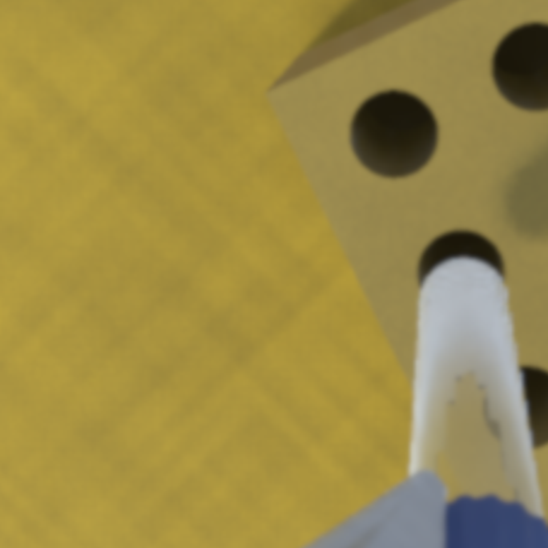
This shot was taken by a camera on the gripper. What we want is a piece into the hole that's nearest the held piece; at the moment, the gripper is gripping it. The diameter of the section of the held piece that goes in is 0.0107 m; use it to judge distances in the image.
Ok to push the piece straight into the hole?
Yes. It's lined up and straight, so push it straight in.
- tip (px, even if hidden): (463, 300)
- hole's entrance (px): (461, 272)
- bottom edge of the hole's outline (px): (461, 316)
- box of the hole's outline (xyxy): [417, 229, 505, 316]
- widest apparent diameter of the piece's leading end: 79 px
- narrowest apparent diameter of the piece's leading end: 76 px
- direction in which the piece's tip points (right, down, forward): [-0.02, -0.17, 0.99]
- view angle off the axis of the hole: 12 degrees
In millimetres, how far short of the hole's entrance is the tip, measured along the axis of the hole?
Unclear from nearly end-on: about 0 to 19 mm. A look from the side would help.
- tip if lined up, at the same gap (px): (462, 297)
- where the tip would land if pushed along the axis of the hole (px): (462, 275)
